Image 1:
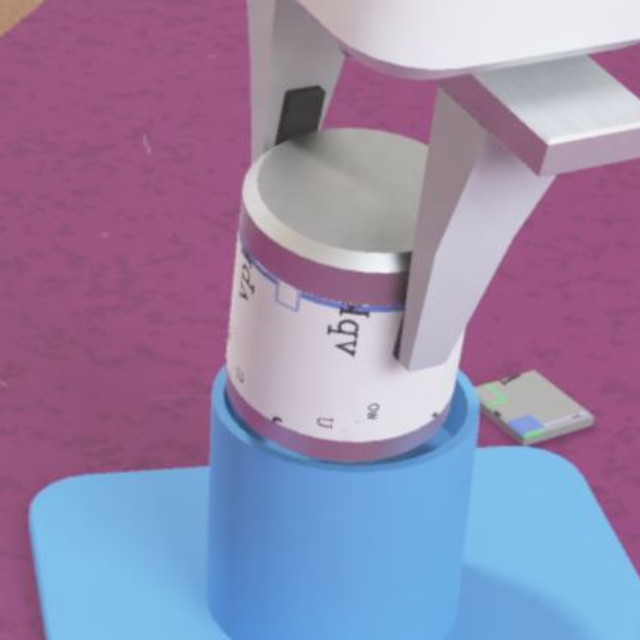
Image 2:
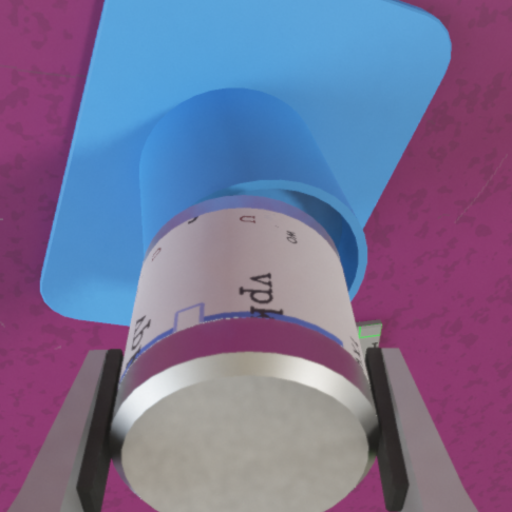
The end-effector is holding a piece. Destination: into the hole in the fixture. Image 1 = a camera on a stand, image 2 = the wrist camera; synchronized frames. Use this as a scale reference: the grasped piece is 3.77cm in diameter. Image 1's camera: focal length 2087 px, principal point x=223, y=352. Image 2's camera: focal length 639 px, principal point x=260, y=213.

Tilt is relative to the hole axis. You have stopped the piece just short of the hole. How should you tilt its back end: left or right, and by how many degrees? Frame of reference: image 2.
Right, 8°
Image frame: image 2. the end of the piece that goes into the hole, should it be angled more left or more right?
left
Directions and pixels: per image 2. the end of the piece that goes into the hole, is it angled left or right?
right
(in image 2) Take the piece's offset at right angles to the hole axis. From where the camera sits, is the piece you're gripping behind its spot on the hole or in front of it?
In front
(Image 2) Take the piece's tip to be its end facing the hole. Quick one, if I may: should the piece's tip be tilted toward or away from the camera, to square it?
Toward
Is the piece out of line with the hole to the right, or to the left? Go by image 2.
left
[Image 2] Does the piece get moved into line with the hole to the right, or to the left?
right
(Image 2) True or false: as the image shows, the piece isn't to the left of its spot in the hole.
False
